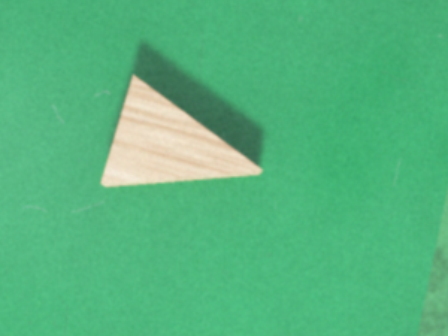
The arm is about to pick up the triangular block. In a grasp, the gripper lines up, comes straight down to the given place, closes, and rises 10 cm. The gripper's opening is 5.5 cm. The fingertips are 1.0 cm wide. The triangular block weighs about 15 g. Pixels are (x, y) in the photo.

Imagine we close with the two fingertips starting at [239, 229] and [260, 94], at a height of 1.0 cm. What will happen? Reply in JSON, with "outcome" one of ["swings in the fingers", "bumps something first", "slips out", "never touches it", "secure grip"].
{"outcome": "secure grip"}
